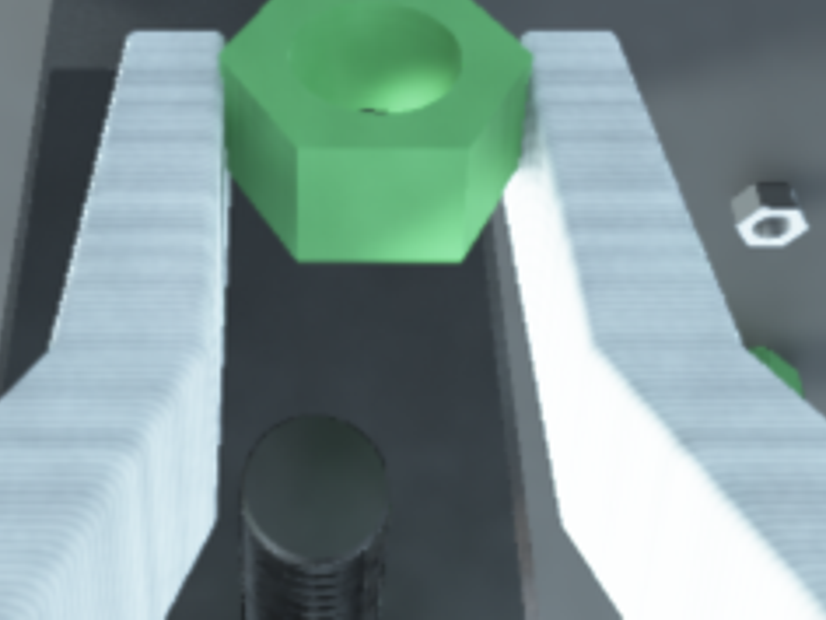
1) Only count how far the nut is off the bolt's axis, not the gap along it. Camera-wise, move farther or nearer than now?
Nearer

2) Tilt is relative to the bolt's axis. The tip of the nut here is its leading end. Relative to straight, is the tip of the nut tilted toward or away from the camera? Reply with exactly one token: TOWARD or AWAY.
TOWARD

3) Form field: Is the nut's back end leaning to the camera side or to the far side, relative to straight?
The back end leans 11.4° to the far side.

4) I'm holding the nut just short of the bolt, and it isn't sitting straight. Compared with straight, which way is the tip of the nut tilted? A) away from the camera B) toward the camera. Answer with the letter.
B

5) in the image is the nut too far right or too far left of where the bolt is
too far right
